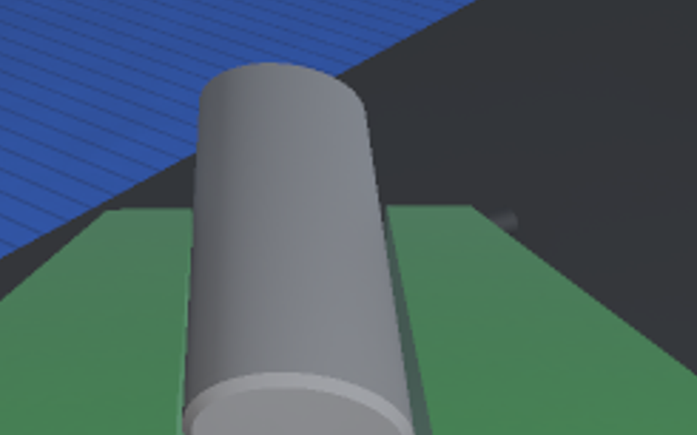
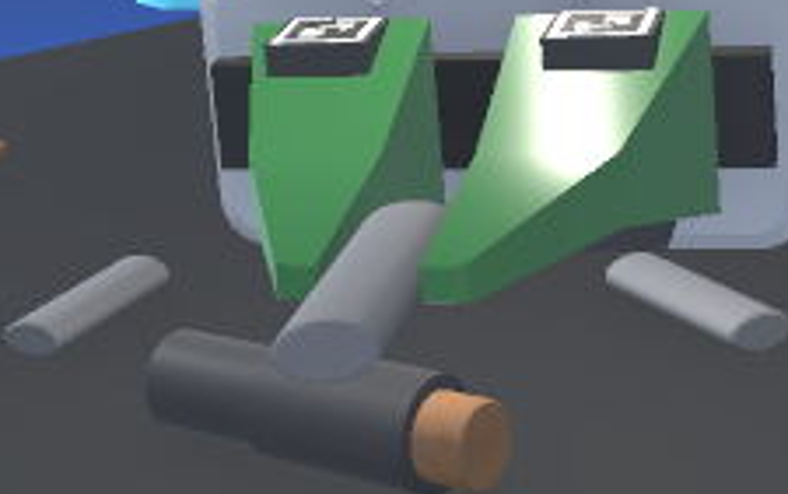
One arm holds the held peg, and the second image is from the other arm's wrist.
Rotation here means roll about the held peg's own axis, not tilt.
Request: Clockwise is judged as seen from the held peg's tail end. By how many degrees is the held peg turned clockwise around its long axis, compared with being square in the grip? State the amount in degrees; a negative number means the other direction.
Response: +9
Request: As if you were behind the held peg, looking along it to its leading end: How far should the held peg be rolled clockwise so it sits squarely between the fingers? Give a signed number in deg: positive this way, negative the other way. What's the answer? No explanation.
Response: -9
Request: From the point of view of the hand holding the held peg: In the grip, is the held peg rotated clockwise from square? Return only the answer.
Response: yes
